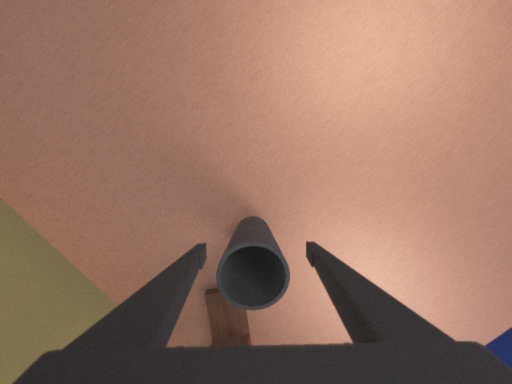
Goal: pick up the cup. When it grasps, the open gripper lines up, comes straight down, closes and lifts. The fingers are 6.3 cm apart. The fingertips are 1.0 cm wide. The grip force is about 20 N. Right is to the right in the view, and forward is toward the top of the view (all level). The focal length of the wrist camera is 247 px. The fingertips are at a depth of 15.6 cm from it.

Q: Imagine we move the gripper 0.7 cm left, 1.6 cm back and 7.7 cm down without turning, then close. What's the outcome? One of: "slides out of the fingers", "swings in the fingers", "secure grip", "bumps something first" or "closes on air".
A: slides out of the fingers

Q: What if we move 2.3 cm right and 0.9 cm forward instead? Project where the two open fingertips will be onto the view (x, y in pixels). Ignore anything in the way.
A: (242, 236) and (342, 235)

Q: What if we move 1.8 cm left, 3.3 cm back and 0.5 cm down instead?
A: (183, 293) and (276, 291)

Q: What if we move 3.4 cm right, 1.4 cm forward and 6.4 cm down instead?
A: (257, 205) and (328, 204)

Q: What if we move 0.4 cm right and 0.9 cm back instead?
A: (213, 263) and (311, 262)

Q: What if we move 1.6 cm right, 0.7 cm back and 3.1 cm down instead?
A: (234, 242) and (317, 241)

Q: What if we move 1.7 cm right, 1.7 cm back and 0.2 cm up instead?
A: (234, 276) and (332, 274)

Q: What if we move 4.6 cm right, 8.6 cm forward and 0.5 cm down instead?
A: (280, 110) and (385, 109)
